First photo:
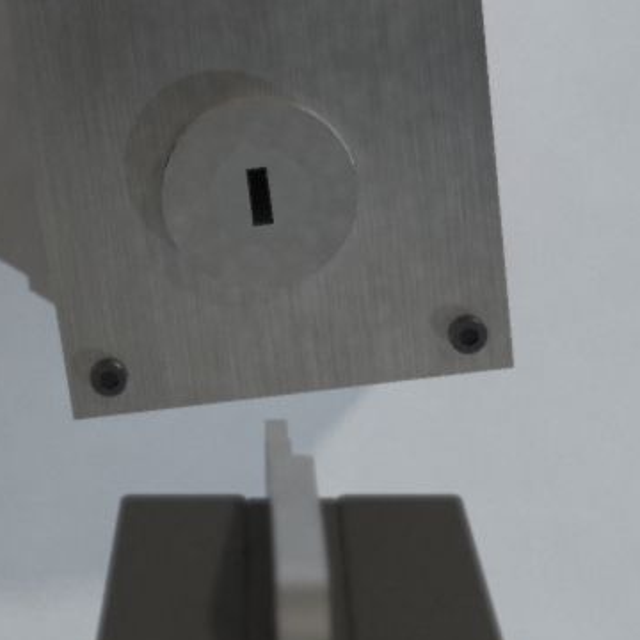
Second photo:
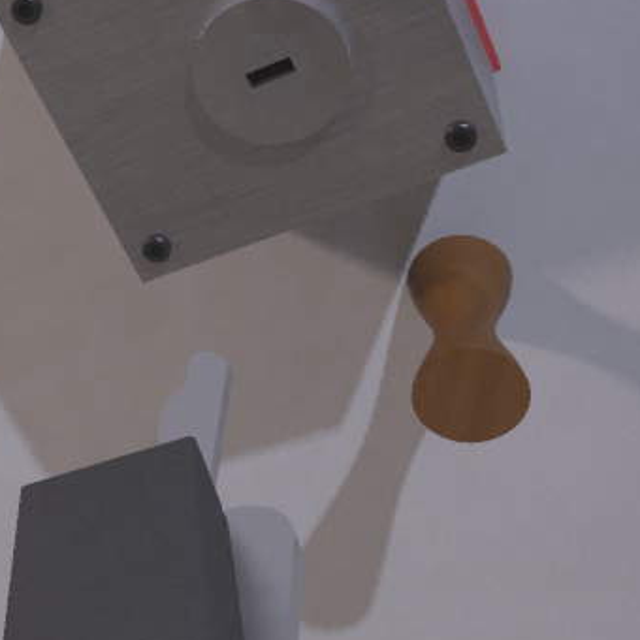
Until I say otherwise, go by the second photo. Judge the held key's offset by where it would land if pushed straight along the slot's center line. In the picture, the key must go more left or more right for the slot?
More right

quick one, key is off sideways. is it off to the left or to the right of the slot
to the left

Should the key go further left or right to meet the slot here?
right

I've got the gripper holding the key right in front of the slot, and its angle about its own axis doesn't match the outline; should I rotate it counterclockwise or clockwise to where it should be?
Rotate it 7° counterclockwise.

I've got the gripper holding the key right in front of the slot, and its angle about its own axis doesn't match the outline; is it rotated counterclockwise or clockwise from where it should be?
It's rotated 7° clockwise from where it should be.

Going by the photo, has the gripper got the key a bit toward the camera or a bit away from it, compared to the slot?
A bit away from the camera, 1 mm.
